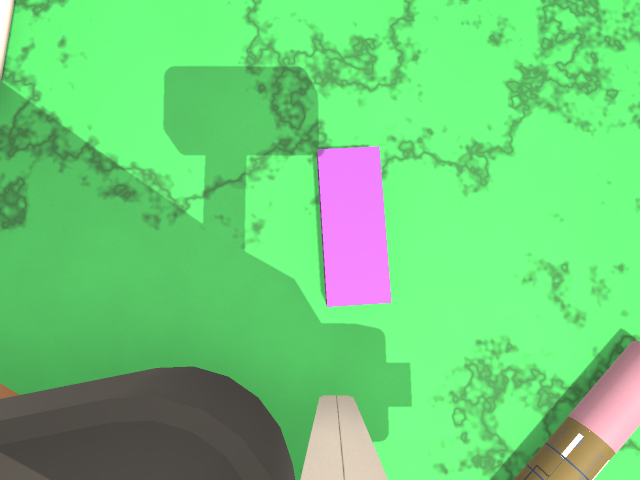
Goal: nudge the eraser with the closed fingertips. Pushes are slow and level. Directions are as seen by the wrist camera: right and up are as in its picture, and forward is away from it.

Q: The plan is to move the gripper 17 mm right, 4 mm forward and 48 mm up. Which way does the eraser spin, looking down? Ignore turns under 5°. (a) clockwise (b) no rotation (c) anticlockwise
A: c

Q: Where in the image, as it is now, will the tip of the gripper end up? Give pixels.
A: (378, 273)

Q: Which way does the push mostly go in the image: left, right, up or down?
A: up
